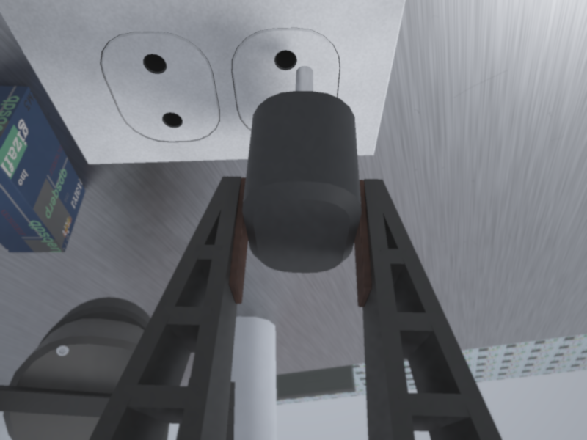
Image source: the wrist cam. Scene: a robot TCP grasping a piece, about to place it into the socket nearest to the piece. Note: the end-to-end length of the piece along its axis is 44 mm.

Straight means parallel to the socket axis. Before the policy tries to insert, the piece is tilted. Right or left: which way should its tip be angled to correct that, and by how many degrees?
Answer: Left, 3.9 degrees
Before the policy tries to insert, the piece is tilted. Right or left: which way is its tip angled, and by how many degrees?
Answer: Right, 3.9 degrees
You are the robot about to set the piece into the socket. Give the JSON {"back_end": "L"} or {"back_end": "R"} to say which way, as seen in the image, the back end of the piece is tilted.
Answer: {"back_end": "L"}
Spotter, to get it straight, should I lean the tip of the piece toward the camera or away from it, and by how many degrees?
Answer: Away from the camera, 4.0°
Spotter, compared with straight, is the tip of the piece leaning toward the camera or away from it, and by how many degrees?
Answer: Toward the camera, 4.0°
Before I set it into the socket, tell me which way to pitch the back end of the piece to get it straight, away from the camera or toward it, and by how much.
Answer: Toward the camera by 4.0°
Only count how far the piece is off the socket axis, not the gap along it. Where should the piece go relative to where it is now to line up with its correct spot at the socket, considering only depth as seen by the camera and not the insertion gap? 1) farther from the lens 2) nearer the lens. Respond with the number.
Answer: 1
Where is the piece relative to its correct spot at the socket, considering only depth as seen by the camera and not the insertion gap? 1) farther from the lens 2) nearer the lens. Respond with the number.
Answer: 2
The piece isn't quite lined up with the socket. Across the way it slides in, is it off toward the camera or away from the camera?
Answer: toward
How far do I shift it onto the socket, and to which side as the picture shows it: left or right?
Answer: 4.7 mm to the left
